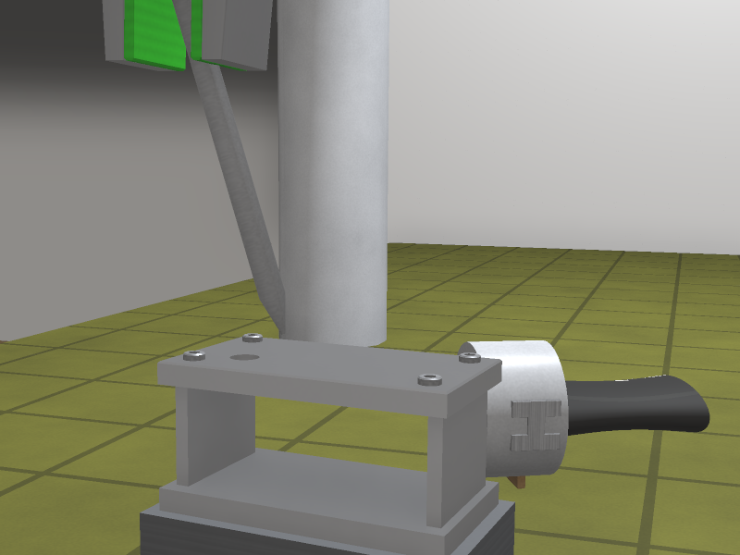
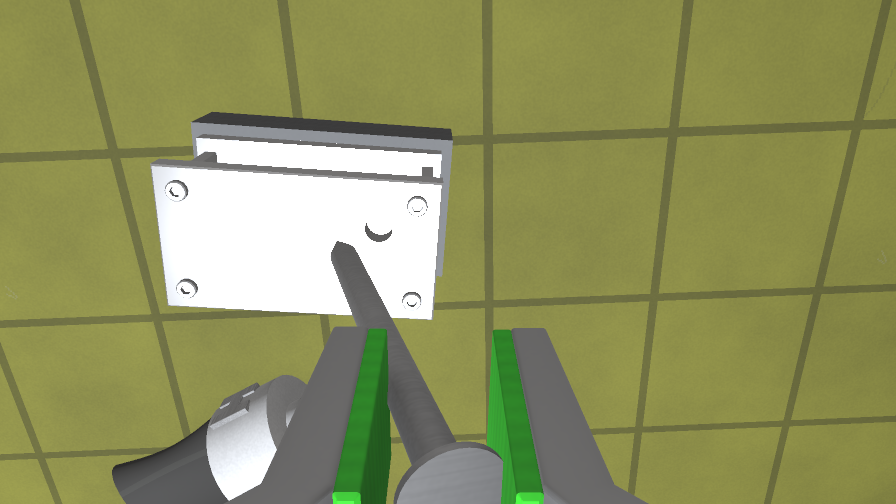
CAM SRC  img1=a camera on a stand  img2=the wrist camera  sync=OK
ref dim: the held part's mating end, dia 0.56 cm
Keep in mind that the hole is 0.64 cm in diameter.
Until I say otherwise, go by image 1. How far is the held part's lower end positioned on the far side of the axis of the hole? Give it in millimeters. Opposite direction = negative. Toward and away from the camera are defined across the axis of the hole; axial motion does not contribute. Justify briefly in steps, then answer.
Image 1: tip at (283, 333), hole at (244, 357)
Image 2: tip at (337, 242), hole at (378, 229)
Let g be the gap along the axis, d the offset away from image 1's camera, and s the offset to the right in image 1
s ≈ 8.2 mm
In image 1 it looks 4.8 mm out along the axis: 0.98 g + 0.19 d = 4.8
In image 2 it looks -8.1 mm across the axis (right is positive): 0.65 d - 0.76 s = -8.1
Solving: g = 5.5 mm, d = -2.9 mm
Final answer: -2.9
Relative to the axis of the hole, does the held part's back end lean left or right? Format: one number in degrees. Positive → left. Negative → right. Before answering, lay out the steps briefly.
Tip at (283, 333)
50 mm back along its center line: (216, 105)
If it were straight, that would be at (283, 94)
The difference has a component of 67.0 px left
At about 4.84 px/mm, that's 67.0 / 4.84 = 13.8 mm
Its back end leans asin(13.8 / 50) = 16° that way, so its tip points right
Final answer: 16
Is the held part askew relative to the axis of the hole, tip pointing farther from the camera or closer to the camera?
closer
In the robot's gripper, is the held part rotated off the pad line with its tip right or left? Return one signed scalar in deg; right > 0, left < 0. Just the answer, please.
18
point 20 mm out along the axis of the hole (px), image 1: (244, 264)
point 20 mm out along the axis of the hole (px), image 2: (370, 264)
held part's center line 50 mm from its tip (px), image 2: (389, 355)
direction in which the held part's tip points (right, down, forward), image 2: [-0.32, -0.34, 0.88]
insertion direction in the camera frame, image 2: [-0.02, -0.39, 0.92]
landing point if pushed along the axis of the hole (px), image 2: (341, 233)
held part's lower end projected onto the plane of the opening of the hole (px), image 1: (283, 359)
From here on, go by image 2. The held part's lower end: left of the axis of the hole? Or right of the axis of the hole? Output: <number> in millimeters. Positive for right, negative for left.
-7.8
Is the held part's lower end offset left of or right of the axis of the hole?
left
